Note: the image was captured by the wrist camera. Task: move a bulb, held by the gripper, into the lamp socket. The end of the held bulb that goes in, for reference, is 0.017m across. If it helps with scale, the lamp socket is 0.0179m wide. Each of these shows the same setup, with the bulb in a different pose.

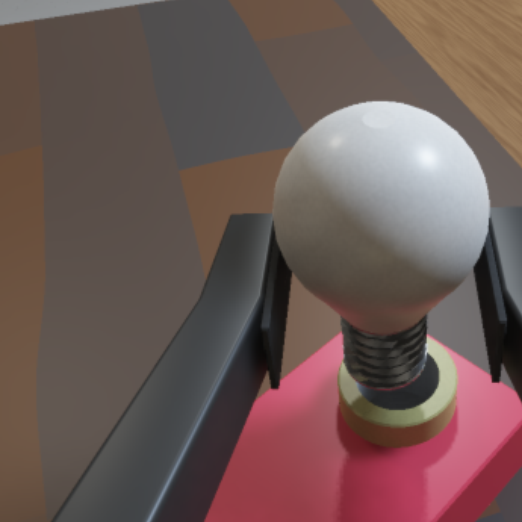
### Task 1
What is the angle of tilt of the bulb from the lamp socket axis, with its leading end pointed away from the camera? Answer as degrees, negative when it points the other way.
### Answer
0.0
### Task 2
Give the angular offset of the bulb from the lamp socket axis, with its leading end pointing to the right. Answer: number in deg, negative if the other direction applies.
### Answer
0.0
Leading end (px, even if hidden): [385, 358]
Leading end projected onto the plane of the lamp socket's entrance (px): [385, 387]
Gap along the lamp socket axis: 9.1 mm

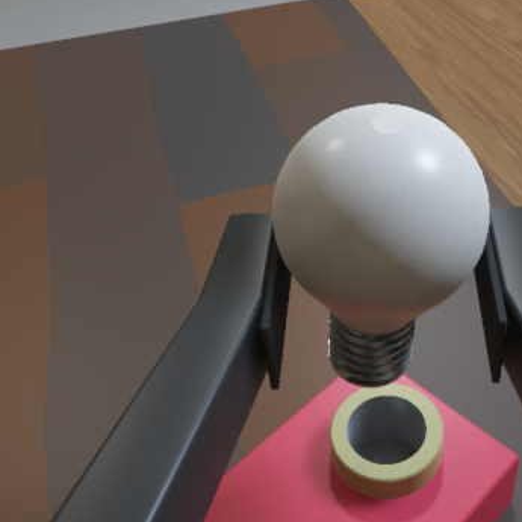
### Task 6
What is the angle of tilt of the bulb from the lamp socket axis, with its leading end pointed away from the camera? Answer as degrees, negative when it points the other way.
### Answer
1.1
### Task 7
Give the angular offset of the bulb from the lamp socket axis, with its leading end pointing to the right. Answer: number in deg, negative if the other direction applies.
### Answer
-4.6
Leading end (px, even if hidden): [369, 355]
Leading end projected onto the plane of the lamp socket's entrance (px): [373, 429]
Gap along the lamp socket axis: 25.8 mm
